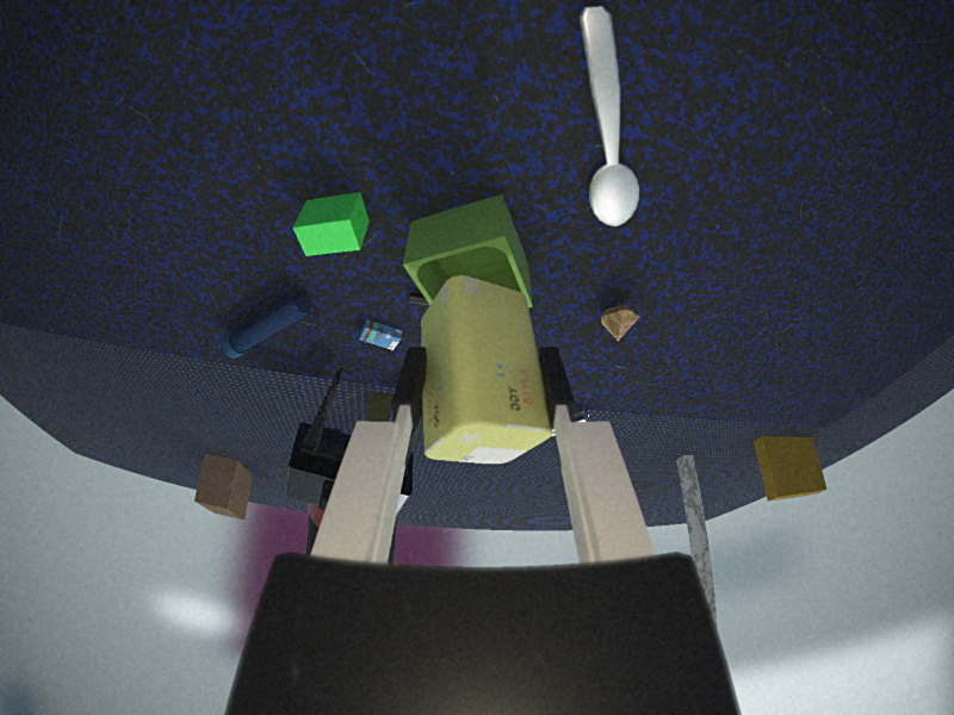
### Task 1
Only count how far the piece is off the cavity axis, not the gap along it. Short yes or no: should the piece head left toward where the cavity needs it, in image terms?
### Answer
Yes
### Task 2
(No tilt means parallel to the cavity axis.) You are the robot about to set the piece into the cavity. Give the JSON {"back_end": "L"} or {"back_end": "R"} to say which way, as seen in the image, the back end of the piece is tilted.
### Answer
{"back_end": "R"}
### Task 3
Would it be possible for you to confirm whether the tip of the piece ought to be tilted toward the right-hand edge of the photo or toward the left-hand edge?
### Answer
It ought to be tilted toward the right-hand edge.
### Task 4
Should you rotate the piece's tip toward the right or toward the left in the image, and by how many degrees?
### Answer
Toward the right, 5.5°
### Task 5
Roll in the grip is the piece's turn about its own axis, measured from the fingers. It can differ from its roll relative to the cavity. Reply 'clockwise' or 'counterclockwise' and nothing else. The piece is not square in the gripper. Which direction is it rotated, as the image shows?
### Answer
clockwise
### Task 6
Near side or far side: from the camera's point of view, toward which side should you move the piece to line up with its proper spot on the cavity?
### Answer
Far side
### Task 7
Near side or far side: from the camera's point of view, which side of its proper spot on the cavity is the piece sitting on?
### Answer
Near side
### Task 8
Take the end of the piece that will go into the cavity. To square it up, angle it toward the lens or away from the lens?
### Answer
Away from the lens
